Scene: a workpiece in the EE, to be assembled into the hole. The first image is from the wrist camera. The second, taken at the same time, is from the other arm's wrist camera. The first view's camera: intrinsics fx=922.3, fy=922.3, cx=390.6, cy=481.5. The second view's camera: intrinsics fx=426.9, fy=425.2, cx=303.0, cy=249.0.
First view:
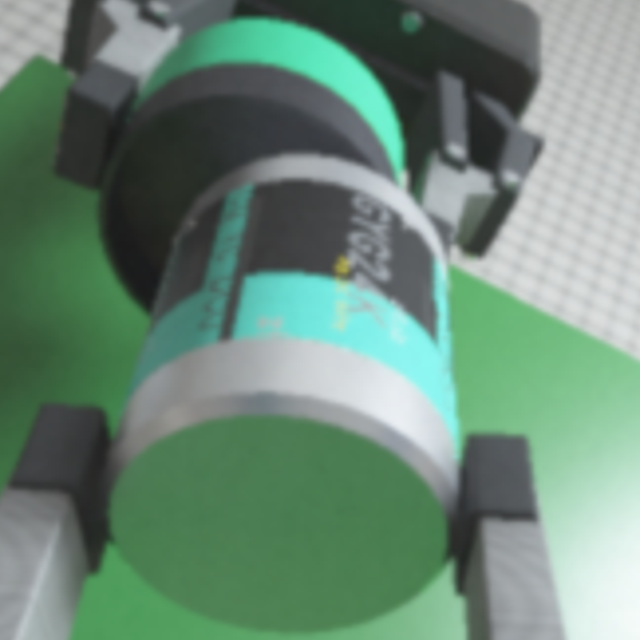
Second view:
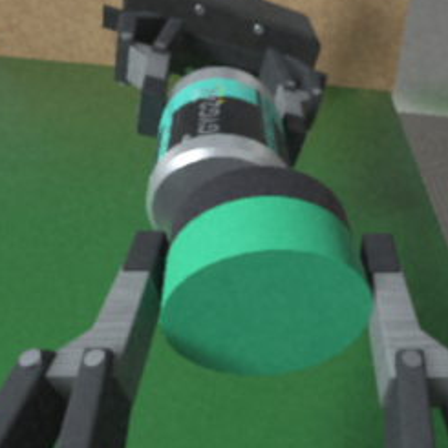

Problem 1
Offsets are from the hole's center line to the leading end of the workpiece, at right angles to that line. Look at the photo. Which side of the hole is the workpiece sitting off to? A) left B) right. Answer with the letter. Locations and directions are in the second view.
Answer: A

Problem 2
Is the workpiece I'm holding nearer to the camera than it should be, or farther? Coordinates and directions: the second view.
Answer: It's nearer than it should be.

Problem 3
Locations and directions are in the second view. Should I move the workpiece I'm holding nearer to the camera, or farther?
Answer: I should move it farther.
